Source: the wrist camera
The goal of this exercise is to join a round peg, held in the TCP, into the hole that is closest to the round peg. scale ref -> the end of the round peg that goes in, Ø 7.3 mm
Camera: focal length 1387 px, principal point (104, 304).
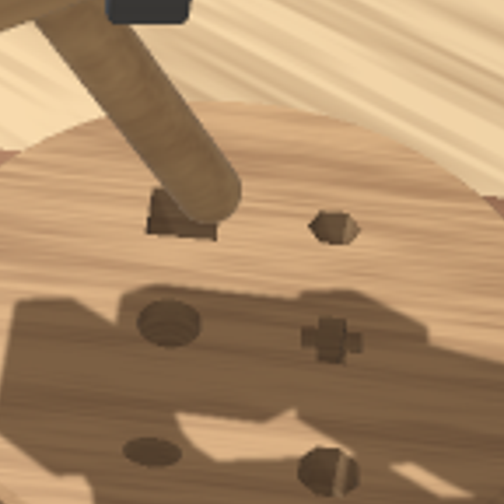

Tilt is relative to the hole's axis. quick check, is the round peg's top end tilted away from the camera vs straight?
no
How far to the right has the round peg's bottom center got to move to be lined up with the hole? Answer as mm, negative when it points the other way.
-5
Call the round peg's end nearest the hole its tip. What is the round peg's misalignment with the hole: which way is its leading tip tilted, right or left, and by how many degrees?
Right, 29.9 degrees
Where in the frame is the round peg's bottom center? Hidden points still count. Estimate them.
(223, 210)
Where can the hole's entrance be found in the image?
(169, 323)
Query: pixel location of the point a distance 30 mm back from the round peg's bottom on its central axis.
(87, 30)
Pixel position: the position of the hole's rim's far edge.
(171, 299)
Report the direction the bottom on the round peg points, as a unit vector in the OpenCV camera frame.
[0.50, 0.54, 0.68]
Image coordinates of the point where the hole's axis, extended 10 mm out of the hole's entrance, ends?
(173, 265)
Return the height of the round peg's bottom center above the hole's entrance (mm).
19 mm
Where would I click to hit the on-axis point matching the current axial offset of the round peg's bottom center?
(177, 211)
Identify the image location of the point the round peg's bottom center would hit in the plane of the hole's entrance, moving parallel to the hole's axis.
(211, 321)
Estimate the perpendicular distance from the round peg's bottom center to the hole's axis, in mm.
5 mm
